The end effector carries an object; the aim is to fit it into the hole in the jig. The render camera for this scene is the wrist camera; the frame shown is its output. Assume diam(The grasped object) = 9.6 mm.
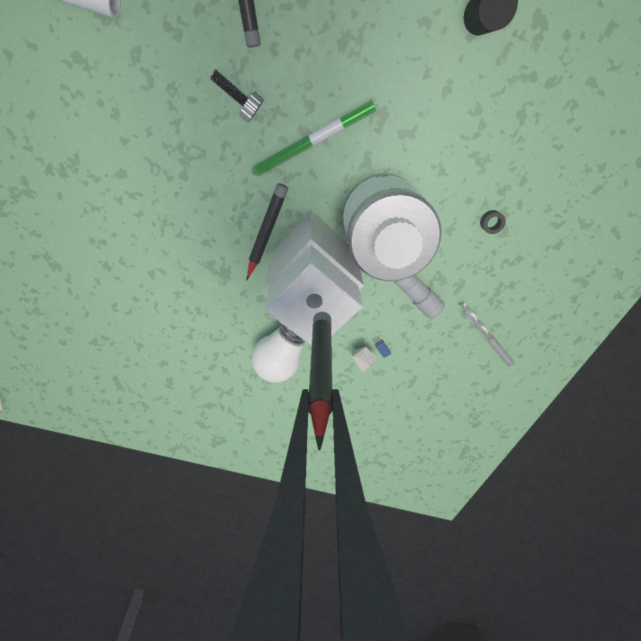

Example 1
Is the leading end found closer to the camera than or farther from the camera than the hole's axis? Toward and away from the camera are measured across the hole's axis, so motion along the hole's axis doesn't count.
closer
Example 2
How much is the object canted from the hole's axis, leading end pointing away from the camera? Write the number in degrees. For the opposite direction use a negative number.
-1
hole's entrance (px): [314, 301]
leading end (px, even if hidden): [322, 318]
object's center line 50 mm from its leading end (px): [320, 379]
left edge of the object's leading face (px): [315, 318]
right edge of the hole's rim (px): [322, 301]
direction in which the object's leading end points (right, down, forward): [0.01, -0.51, 0.86]
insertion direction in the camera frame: [-0.02, -0.50, 0.86]
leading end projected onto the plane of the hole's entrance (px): [320, 285]
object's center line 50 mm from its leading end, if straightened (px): [324, 378]
